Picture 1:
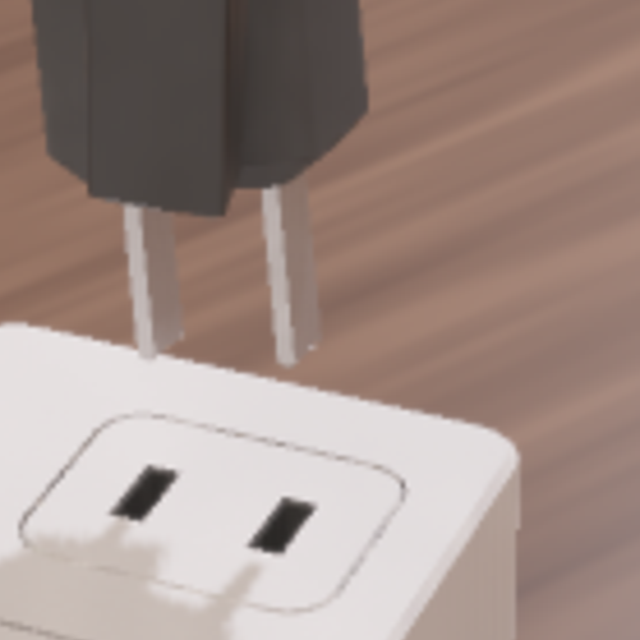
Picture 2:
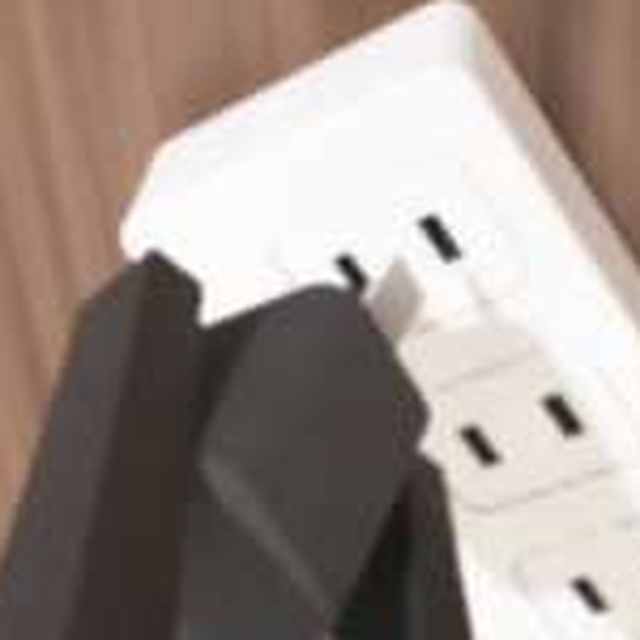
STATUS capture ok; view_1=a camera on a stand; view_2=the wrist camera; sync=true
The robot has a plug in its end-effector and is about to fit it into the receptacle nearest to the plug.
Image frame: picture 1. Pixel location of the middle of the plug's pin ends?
[230, 352]
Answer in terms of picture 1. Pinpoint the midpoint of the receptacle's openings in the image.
[213, 509]
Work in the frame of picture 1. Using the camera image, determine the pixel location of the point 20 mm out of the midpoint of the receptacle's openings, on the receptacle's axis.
[209, 306]
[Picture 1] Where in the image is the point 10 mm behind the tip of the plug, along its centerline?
[219, 238]
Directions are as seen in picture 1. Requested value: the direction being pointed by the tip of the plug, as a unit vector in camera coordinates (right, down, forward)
[0.10, 0.98, 0.18]
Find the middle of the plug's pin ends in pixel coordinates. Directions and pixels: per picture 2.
[366, 290]
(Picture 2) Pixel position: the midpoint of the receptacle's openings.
[397, 258]
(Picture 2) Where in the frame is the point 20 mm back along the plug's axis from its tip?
[303, 386]
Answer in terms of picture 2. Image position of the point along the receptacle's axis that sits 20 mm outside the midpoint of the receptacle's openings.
[385, 359]
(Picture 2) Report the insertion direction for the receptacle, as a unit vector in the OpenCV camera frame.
[0.16, -0.49, 0.86]
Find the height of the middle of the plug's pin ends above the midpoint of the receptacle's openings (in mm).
12.6 mm
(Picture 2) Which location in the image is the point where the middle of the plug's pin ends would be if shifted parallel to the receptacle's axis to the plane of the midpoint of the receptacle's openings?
[374, 231]
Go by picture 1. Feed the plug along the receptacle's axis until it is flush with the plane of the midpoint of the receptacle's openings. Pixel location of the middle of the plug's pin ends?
[232, 478]
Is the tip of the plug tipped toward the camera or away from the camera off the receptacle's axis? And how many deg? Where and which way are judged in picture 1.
Toward, 14°
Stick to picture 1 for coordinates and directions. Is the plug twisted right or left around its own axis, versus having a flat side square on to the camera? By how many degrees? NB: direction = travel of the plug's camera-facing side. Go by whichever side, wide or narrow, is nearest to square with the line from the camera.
Left, 24°
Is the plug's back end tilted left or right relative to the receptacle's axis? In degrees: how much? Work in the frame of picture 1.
Left, 4°
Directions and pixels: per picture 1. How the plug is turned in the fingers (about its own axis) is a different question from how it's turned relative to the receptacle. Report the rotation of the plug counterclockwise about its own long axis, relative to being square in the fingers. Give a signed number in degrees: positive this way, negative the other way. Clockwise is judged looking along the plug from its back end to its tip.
-7
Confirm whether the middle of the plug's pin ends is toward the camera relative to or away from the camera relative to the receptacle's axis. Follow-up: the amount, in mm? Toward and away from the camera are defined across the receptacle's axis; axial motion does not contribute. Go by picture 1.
Away, 4.6 mm
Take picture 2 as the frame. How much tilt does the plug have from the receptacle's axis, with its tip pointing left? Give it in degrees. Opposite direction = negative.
-15
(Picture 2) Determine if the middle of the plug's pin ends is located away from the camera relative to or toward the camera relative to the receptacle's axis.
Toward
